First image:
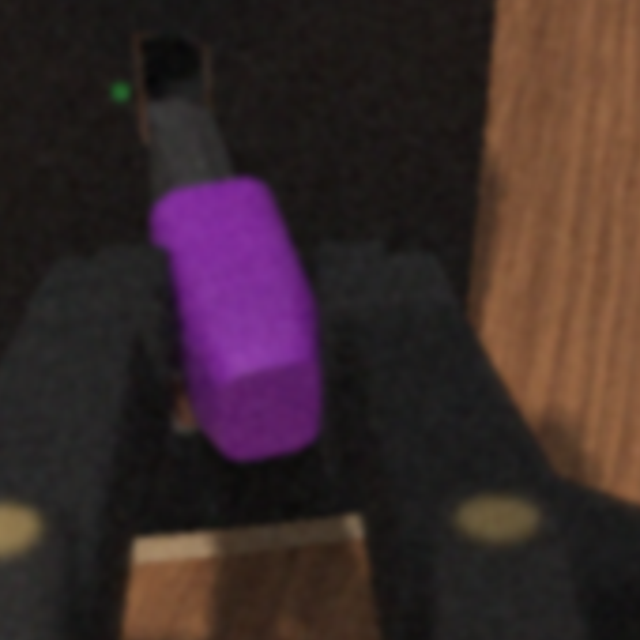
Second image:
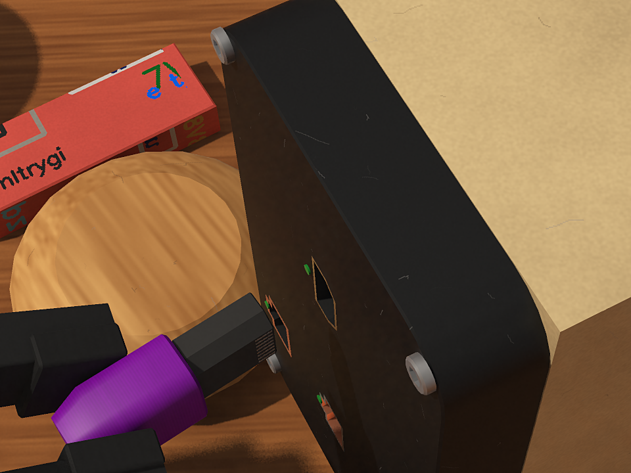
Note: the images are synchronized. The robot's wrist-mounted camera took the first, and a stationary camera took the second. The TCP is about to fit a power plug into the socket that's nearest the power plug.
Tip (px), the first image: [180, 148]
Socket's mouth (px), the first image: [174, 86]
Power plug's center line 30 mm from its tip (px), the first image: [244, 337]
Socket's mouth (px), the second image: [325, 297]
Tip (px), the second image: [264, 324]
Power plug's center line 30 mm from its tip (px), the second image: [119, 416]
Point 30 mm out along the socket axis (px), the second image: [172, 369]
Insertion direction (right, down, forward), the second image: [0.89, -0.41, 0.20]
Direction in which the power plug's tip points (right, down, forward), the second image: [0.82, -0.51, 0.25]
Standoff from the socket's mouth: 12 mm
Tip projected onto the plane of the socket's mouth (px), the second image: [324, 296]
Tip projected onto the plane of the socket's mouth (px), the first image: [172, 86]

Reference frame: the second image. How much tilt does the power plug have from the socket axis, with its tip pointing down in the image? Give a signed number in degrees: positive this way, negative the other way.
-7

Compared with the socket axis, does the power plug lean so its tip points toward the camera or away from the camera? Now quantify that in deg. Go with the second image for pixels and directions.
Away, 3 degrees

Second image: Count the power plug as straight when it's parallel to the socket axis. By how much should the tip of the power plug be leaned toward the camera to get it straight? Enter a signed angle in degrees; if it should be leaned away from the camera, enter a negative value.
3°

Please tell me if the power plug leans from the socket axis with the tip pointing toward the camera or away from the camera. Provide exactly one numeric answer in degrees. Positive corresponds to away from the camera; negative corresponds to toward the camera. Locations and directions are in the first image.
-1

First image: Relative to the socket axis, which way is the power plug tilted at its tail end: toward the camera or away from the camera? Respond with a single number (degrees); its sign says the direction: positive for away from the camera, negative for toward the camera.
1
